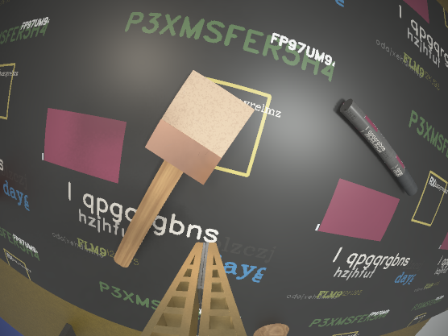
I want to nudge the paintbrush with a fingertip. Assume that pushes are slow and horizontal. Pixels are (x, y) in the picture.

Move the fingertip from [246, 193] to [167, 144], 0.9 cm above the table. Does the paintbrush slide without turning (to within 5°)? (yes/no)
no
